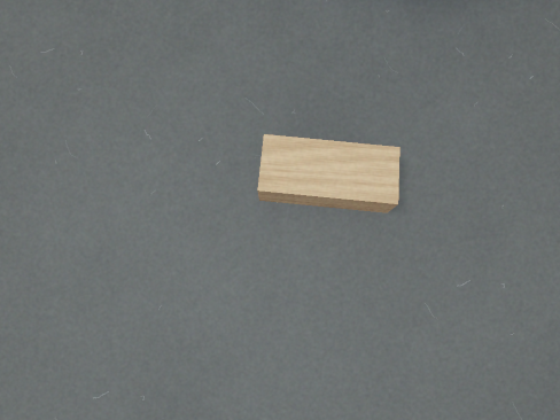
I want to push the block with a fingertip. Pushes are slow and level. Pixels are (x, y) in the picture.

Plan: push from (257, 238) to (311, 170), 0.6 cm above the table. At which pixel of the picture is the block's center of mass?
(327, 174)

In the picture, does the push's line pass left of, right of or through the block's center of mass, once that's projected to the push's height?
Left of it

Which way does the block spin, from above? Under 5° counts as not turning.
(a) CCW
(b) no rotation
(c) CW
c
